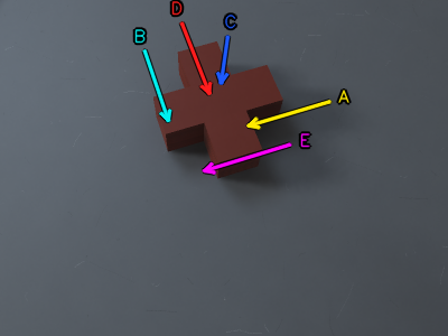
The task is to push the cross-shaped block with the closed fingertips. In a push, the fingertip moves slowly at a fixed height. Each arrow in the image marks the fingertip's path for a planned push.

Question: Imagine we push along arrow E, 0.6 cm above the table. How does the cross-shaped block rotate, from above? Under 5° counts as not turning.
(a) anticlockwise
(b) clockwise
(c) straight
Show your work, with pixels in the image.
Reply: The push goes from (289, 144) to (204, 170).
In the image, it goes mostly left.
The center of mass is at (217, 108). Projected to the push's height, it's at (216, 113).
The push's line passes below the center of mass.
Pushing left, below the center of mass, turns it clockwise.
Answer: b
